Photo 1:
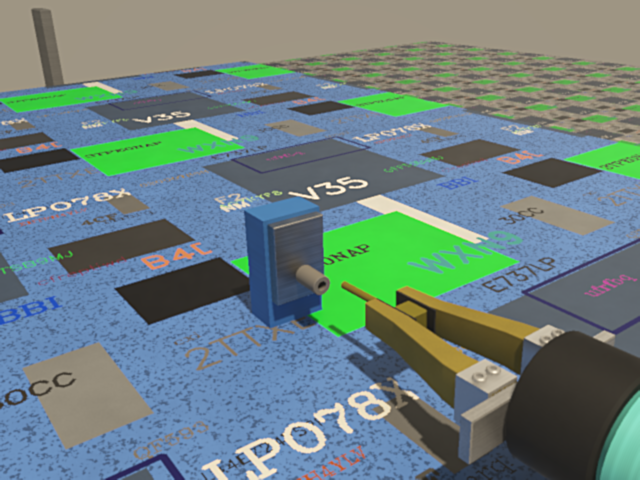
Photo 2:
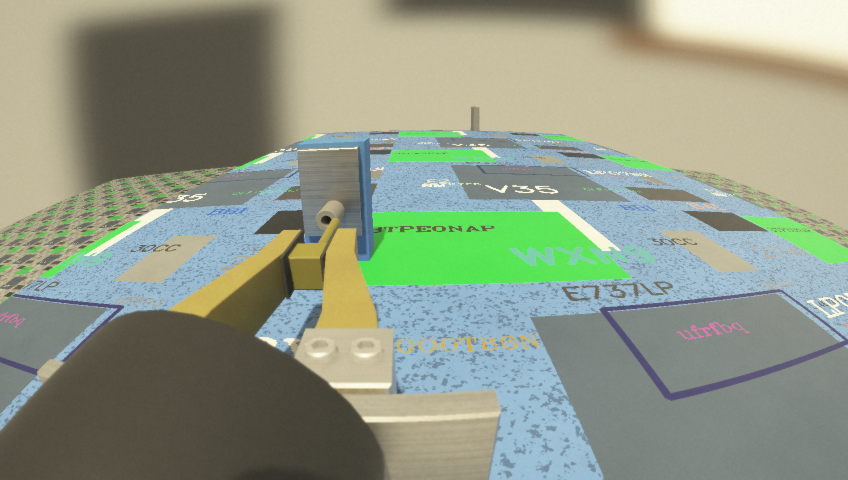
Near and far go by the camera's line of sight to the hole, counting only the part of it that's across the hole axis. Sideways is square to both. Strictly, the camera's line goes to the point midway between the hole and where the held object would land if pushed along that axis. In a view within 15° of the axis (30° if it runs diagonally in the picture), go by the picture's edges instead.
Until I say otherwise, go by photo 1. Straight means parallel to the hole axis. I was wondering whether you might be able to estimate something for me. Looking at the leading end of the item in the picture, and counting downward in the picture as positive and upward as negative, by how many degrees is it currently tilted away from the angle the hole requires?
+2.5°

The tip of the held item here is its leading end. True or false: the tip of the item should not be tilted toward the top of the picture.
False

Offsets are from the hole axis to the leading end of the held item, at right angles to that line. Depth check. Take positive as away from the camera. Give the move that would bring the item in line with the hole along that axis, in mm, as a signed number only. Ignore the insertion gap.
-3.4

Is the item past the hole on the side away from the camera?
Yes

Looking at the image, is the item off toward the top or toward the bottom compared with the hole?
It's off toward the top of the image.
